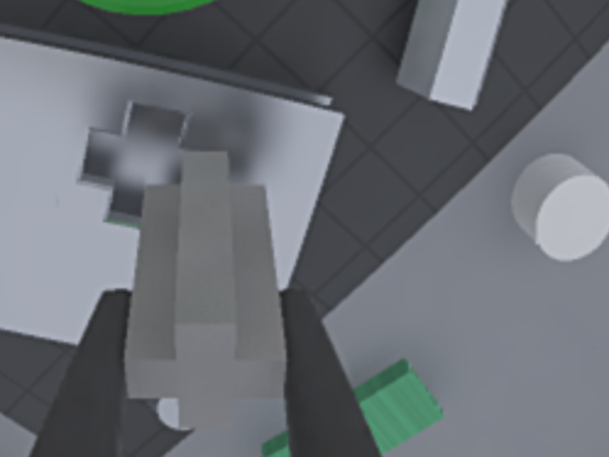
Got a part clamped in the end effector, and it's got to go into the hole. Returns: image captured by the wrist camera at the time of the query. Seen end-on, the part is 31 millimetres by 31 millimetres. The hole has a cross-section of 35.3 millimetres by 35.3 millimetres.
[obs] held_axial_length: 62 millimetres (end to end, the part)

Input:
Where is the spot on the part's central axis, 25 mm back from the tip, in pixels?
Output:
(205, 262)

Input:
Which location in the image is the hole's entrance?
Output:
(145, 169)

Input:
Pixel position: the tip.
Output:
(205, 202)

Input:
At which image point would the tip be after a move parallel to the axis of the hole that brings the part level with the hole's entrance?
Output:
(203, 182)

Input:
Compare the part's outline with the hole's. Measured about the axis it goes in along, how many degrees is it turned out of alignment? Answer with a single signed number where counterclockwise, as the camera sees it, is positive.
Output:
+14 degrees

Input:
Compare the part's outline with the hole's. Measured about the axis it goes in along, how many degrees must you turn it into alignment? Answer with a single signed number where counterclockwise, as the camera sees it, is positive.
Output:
-14 degrees

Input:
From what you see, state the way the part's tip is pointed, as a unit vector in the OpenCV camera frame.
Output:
[0.00, -0.59, 0.81]

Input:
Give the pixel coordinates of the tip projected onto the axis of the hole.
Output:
(143, 188)

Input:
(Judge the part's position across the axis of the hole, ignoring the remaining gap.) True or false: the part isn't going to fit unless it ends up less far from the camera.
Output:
True

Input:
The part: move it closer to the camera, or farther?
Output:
Closer

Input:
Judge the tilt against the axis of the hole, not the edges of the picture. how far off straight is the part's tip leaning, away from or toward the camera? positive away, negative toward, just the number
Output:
-11°

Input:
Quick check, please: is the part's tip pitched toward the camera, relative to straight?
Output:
Yes

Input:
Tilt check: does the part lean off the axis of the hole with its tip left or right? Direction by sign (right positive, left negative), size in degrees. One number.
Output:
+1

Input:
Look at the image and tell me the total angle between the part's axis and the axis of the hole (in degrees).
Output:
11
